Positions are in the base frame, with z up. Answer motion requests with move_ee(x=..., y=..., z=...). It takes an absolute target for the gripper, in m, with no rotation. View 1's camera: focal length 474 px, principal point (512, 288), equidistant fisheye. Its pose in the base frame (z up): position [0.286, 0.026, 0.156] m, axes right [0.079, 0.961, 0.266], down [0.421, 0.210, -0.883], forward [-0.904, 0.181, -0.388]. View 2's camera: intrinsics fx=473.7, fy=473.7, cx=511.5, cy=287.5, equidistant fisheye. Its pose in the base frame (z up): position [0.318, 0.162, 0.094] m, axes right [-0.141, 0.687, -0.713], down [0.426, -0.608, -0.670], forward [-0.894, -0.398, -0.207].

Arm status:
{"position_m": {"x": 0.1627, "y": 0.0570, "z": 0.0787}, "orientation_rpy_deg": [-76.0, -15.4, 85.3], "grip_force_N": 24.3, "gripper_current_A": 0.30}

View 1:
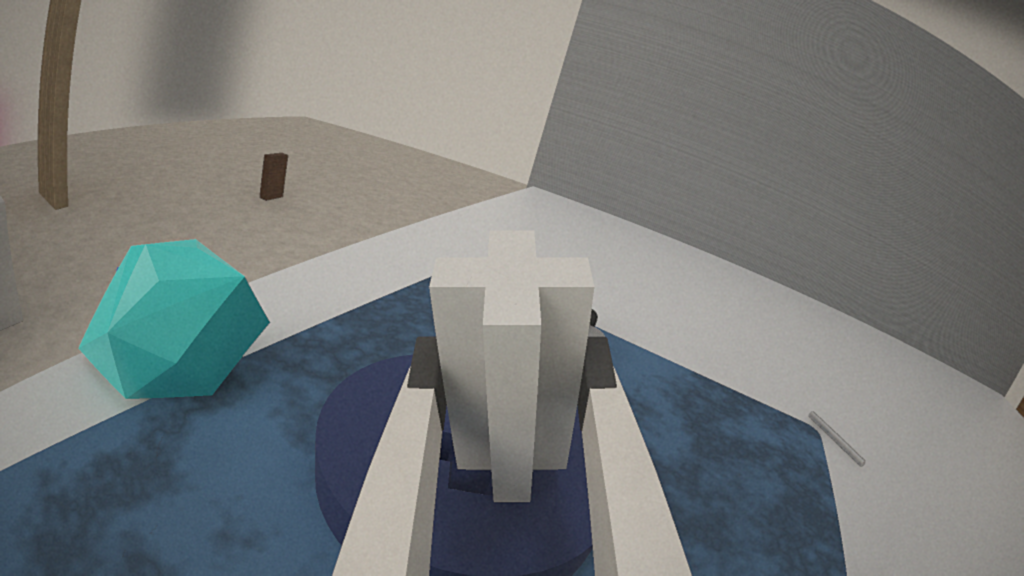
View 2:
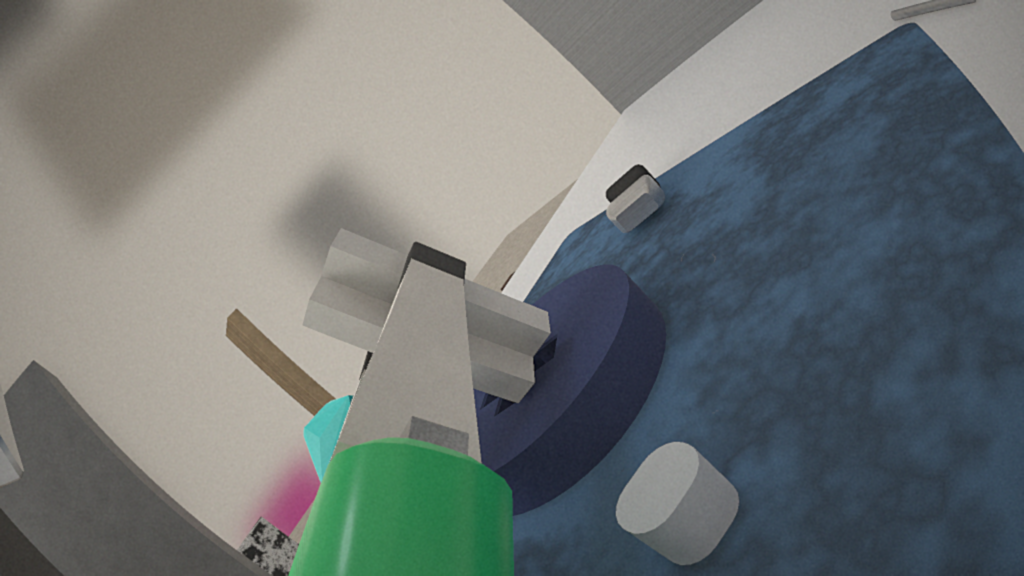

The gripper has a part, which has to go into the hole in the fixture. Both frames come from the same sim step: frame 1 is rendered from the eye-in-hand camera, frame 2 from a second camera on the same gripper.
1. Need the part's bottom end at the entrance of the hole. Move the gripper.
move_ee(x=0.1547, y=0.0441, z=0.0712)
